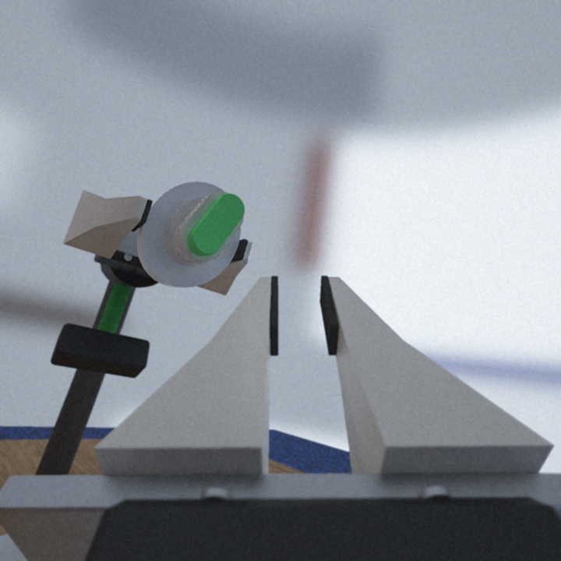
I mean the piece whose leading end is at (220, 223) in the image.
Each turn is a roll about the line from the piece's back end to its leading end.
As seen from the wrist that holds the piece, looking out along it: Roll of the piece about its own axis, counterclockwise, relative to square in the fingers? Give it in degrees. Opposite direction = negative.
20
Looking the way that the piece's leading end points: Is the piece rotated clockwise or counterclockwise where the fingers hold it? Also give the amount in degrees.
counterclockwise, 20 degrees
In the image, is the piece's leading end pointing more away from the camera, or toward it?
toward
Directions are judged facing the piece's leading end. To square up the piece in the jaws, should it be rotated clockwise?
no
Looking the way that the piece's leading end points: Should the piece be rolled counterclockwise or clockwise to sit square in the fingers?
clockwise
